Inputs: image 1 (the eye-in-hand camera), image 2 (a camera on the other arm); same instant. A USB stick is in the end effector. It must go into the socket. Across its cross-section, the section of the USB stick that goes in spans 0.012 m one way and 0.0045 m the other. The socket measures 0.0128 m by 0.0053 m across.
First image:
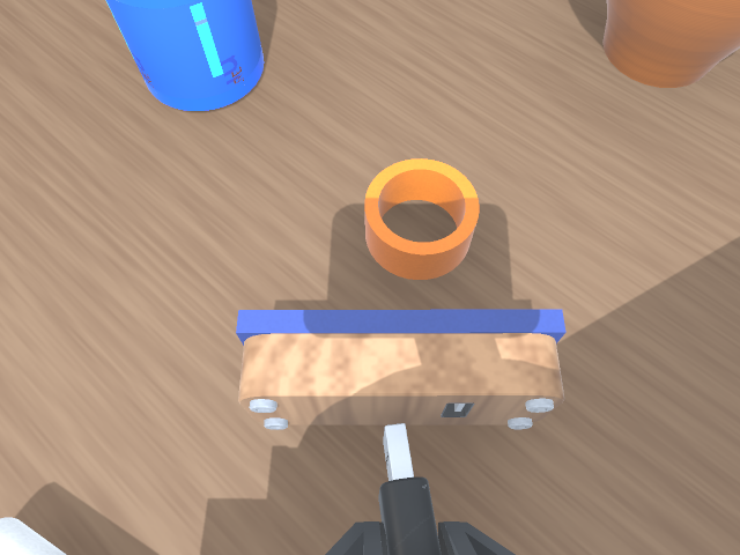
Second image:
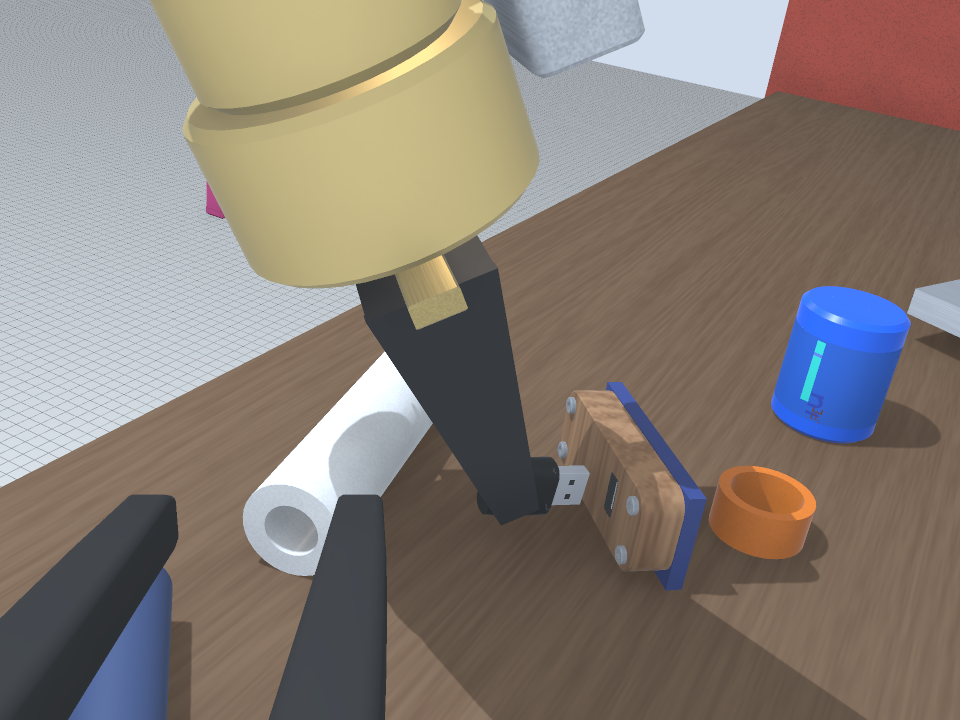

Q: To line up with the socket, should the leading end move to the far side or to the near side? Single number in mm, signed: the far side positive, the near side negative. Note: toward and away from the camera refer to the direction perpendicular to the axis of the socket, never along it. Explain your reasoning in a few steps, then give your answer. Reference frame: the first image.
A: The first image: leading end at [393, 432], socket at [456, 410]
The second image: leading end at [582, 485], socket at [611, 494]
Let g be the gap along the axis, d the offset away from the first image's camera, and s the offset to the right in the first image
s ≈ -14.2 mm
In the first image it looks 4.2 mm out along the axis: 0.97 g + 0.23 d + 0.01 s = 4.2
In the second image it looks -3.3 mm across the axis (down is positive): 0.87 d + 0.5 s = -3.3
Solving: g = 3.4 mm, d = 4.4 mm
Final answer: -4.4
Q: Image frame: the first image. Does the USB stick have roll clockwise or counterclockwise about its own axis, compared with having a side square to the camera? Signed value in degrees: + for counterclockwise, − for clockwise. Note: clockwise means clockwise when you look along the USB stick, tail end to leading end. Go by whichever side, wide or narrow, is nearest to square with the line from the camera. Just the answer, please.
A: -5
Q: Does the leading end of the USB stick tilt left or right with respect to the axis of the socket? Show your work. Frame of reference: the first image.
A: Leading end at [393, 432]
20 mm back along its center line: [408, 527]
If it were straight, that would be at [395, 529]
The difference has a component of 13.3 px right
At about 4.8 px/mm, that's 13.3 / 4.8 = 2.8 mm
Its tail end leans asin(2.8 / 20) = 8° that way, so its leading end points left
Final answer: Left
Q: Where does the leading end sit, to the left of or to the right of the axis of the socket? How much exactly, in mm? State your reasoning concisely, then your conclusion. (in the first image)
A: Leading end at [393, 432], socket at [456, 410]
Gap along the axis ≈ 3.5 mm
Pushed straight in, it lands at [393, 416]
Its miss has a component of 63.7 px left
Scale that way ≈ 4.48 px/mm
Offset = 63.7 / 4.48 = 14.2 mm
Final answer: Left, 14.2 mm
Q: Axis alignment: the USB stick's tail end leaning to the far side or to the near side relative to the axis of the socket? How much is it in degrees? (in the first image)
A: Near side, 4°
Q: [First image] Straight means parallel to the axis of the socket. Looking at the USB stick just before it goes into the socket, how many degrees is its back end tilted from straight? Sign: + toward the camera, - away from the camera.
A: +4°
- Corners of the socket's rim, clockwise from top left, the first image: [448, 403], [473, 403], [464, 416], [441, 416]
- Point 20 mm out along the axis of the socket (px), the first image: [463, 508]
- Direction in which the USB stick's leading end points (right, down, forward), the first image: [-0.13, -0.84, 0.52]
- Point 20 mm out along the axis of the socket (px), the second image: [548, 496]
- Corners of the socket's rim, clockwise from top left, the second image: [611, 472], [618, 482], [610, 517], [604, 507]
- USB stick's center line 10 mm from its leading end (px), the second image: [554, 485]
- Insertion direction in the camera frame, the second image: [0.97, 0.01, 0.26]
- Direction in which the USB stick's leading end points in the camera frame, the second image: [0.91, 0.03, 0.41]
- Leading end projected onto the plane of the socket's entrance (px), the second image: [592, 484]
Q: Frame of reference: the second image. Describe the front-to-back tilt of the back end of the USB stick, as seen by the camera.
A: Leaning toward the camera
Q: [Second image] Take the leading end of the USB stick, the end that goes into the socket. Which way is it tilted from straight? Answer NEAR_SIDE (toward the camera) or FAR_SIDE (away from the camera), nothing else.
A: FAR_SIDE
